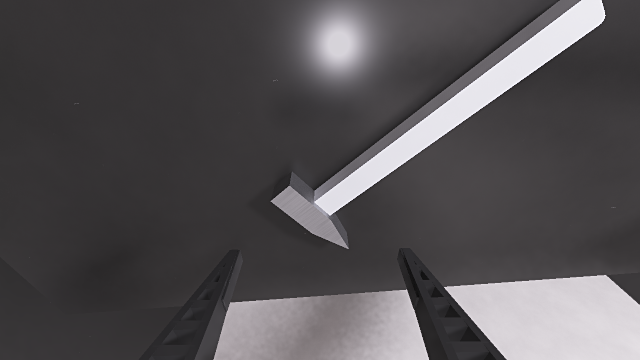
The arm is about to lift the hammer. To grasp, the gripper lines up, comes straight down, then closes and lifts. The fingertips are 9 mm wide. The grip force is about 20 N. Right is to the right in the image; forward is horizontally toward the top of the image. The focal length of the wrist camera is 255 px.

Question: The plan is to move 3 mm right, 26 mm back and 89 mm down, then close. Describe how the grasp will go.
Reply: A finger hits the hammer on the way in.

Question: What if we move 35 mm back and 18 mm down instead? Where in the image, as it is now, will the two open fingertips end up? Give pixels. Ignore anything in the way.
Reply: (257, 270) and (381, 269)

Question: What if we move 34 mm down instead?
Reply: (255, 213) and (383, 212)

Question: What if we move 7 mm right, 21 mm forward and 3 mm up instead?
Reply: (247, 228) and (422, 226)

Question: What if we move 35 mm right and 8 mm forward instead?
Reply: (307, 243) and (468, 241)

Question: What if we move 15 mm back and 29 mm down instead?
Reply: (256, 237) and (382, 235)

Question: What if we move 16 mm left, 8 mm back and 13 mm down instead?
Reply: (222, 248) and (363, 246)

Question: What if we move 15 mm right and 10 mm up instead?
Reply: (267, 270) and (434, 268)

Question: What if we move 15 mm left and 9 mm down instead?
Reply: (218, 242) and (366, 241)
